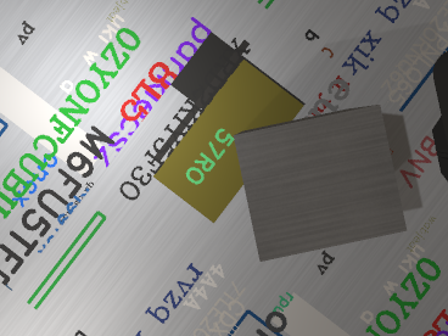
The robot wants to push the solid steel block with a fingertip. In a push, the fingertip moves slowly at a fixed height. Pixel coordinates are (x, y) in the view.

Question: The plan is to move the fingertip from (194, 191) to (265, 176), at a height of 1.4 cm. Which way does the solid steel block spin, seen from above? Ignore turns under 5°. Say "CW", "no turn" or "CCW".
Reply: no turn

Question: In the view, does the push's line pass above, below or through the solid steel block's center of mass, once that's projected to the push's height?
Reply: Through it

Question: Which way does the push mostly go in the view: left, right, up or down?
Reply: right
